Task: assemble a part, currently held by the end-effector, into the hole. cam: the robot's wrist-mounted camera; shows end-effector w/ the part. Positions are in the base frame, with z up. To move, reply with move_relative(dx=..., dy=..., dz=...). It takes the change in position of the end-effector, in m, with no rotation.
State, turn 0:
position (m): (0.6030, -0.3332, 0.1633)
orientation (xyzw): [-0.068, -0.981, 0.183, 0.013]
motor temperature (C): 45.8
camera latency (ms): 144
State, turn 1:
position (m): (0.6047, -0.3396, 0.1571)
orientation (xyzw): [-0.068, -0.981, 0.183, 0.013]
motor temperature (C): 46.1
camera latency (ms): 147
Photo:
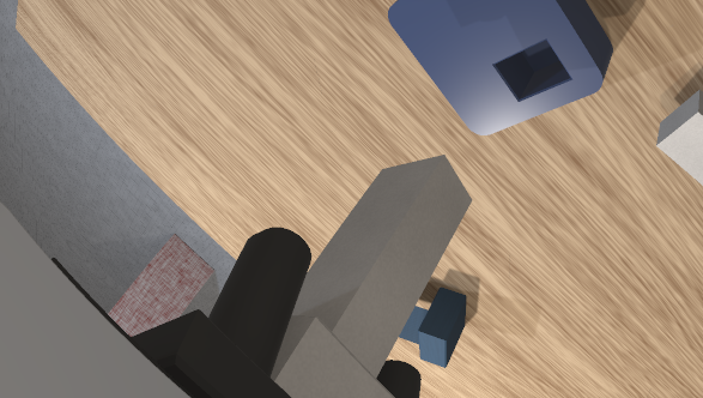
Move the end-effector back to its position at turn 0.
move_relative(dx=-0.0017, dy=0.0064, dz=0.0062)
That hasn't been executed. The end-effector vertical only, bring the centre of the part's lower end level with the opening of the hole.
move_relative(dx=0.0000, dy=0.0000, dz=-0.0774)
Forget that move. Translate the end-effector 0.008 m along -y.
move_relative(dx=0.0000, dy=-0.0080, dz=0.0000)
